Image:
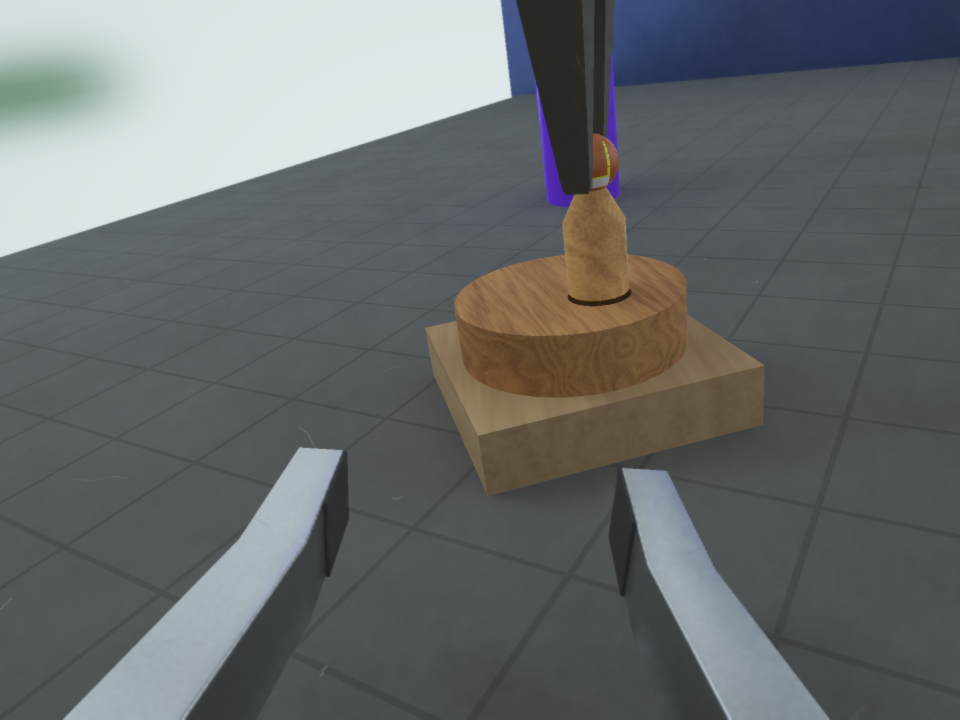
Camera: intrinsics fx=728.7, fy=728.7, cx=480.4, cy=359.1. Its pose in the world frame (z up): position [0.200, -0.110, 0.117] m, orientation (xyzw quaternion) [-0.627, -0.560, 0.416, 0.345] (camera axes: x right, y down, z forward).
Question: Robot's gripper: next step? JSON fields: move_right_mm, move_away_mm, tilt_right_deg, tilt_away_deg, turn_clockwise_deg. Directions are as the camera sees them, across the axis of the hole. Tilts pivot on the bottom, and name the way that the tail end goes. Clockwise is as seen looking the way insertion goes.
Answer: {"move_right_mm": 0.1, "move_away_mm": -0.1, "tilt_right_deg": 0, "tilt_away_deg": 0, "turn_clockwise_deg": 0}

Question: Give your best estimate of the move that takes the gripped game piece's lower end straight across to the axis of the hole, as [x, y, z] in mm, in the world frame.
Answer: [0.1, 0.1, 0.0]

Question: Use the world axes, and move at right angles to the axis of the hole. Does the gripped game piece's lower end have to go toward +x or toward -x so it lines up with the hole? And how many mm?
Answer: 0.1 mm +x
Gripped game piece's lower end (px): (598, 291)
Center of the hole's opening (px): (599, 294)
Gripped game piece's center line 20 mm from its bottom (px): (594, 226)
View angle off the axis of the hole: 69°
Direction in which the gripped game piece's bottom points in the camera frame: [0.14, 0.90, 0.42]
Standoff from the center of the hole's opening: 1.0 mm
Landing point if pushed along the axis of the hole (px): (599, 294)
